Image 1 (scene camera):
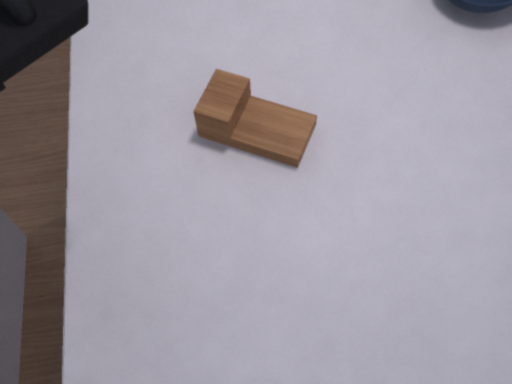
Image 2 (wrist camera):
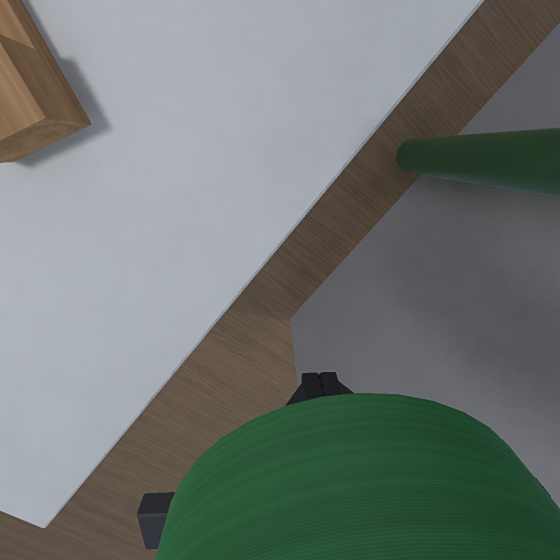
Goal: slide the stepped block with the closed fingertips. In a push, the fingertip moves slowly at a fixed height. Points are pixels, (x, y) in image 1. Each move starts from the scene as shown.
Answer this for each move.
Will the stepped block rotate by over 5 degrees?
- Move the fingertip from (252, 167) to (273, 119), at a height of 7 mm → Yes.
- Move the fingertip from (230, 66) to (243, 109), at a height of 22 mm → Yes.
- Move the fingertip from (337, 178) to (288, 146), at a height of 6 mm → No.
